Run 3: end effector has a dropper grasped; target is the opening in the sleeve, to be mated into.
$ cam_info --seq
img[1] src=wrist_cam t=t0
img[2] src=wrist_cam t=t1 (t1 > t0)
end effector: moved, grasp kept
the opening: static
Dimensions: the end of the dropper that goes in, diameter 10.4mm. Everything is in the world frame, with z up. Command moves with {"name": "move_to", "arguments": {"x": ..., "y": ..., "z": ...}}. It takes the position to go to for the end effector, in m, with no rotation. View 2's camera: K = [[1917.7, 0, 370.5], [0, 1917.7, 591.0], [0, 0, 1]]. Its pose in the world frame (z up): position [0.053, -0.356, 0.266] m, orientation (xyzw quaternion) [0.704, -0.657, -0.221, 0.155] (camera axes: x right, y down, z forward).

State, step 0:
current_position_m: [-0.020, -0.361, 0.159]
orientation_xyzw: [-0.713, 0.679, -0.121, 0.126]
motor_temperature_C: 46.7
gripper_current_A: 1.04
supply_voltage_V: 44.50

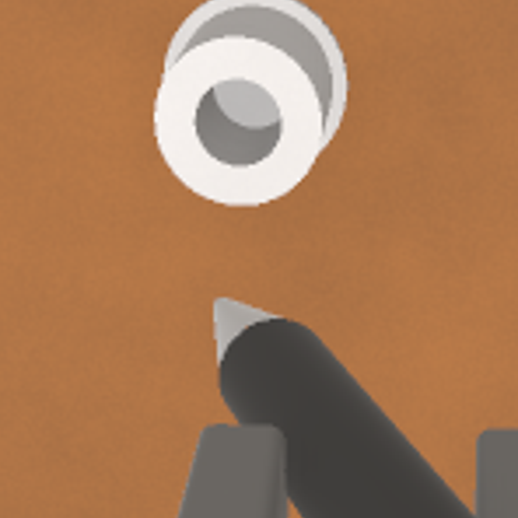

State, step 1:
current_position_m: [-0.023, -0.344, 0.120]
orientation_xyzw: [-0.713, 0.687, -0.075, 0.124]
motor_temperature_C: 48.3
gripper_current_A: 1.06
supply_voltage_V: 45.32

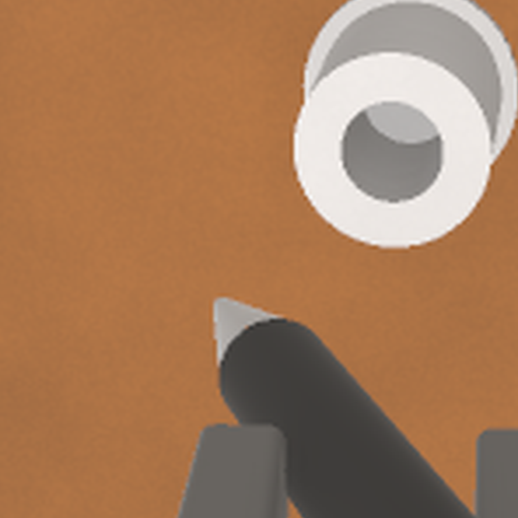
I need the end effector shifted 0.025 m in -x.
{"name": "move_to", "arguments": {"x": -0.048, "y": -0.344, "z": 0.120}}
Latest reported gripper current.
1.06 A
